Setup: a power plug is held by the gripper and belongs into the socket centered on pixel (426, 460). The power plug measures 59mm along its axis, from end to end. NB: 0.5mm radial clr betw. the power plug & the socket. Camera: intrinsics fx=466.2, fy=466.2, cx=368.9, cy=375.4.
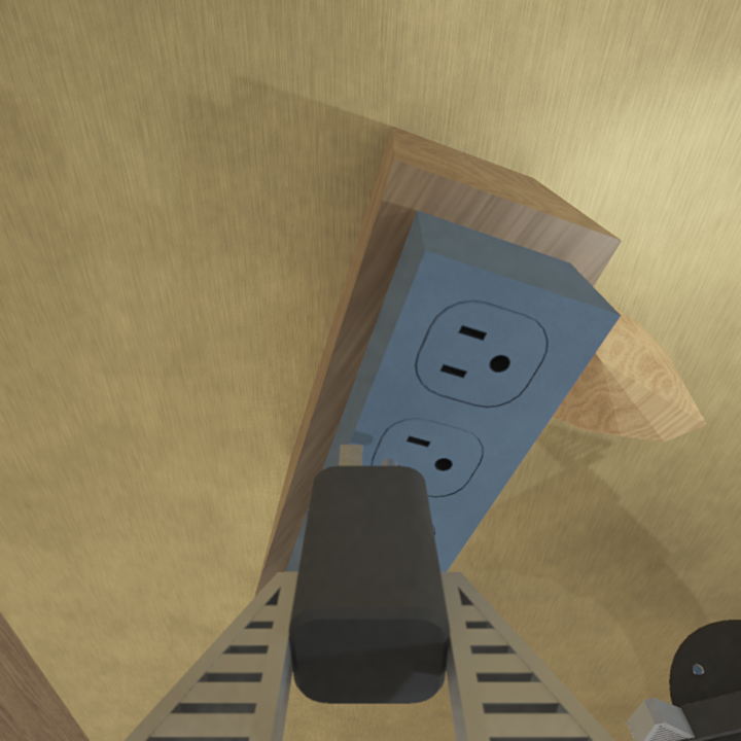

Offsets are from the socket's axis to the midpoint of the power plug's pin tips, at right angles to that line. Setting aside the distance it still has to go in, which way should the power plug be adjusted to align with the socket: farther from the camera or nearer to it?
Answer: Farther
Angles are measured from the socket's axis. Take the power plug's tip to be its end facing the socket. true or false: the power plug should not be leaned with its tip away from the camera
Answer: true
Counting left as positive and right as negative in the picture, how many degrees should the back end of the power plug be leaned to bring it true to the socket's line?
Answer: 2°
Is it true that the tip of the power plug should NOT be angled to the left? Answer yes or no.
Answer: yes
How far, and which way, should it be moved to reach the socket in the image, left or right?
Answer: 17.5 mm right
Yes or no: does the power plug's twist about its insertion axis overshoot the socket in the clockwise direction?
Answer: No
